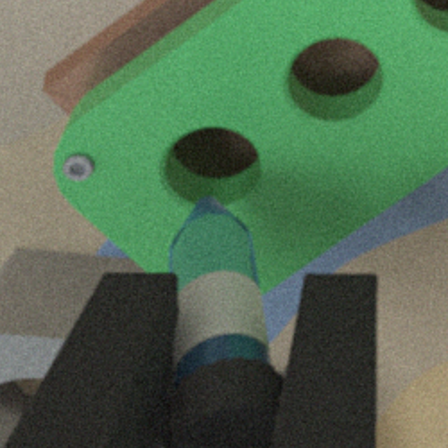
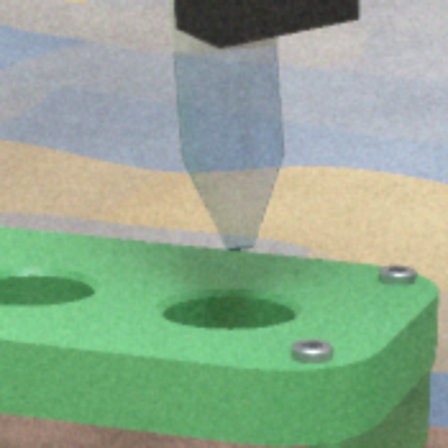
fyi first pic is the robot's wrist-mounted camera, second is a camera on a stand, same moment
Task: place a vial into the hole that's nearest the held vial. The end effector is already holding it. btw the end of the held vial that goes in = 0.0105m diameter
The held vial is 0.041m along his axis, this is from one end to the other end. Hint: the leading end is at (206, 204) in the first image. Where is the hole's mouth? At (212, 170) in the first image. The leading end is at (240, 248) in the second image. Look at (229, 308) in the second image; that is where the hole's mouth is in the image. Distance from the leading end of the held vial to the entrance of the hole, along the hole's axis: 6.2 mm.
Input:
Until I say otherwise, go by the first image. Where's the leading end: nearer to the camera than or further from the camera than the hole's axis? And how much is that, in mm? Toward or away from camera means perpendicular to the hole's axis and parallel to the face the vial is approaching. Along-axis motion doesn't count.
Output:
1.2 mm further

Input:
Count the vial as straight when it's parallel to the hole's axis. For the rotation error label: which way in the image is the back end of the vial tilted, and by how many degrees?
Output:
Right, 9.2°

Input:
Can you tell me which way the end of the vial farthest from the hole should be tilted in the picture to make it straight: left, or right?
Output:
Left

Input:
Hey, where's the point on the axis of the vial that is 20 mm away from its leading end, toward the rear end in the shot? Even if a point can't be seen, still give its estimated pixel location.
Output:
(216, 306)

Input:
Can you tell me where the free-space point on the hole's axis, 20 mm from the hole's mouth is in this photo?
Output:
(196, 266)

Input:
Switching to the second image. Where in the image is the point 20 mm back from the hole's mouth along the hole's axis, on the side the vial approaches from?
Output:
(231, 115)

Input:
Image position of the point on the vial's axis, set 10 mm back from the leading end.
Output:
(232, 150)

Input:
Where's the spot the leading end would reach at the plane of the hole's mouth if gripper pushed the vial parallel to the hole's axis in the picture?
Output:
(239, 307)

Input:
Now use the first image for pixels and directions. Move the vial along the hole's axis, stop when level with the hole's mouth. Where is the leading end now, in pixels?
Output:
(211, 177)

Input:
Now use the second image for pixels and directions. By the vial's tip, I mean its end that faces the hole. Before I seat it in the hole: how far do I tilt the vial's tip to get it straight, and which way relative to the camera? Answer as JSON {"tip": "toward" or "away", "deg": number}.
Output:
{"tip": "away", "deg": 7.9}

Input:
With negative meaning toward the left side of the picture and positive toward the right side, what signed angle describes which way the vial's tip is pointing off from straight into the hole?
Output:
+4.9°

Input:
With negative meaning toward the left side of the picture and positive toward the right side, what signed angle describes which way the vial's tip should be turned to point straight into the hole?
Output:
-4.9°
